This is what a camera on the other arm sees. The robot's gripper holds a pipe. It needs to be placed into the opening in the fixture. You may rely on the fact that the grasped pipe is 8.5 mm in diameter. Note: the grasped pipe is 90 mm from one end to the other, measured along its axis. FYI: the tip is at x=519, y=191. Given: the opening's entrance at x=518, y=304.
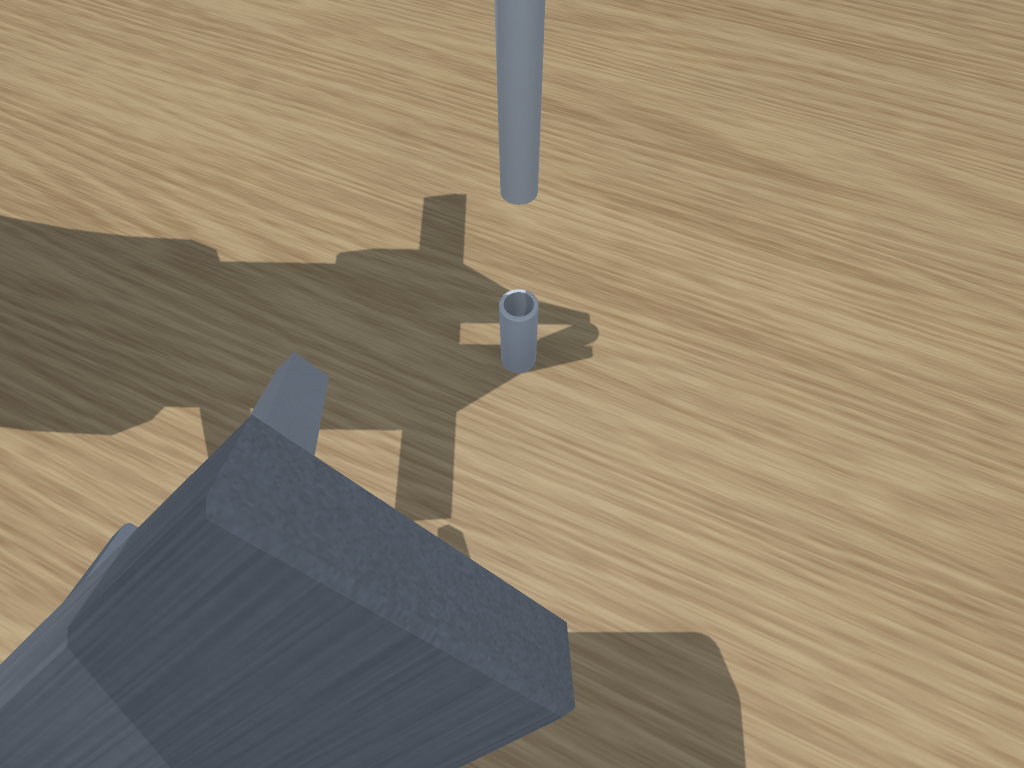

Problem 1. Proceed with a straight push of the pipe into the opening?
Yes. It's lined up and straight, so push it straight in.
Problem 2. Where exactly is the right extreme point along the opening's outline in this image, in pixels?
x=533, y=304
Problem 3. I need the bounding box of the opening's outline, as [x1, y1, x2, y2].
[503, 292, 533, 316]
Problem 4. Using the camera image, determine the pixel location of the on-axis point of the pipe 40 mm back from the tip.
x=519, y=9
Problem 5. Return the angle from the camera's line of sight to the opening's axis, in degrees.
36°
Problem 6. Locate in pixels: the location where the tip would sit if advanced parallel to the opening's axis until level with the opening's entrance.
x=518, y=304
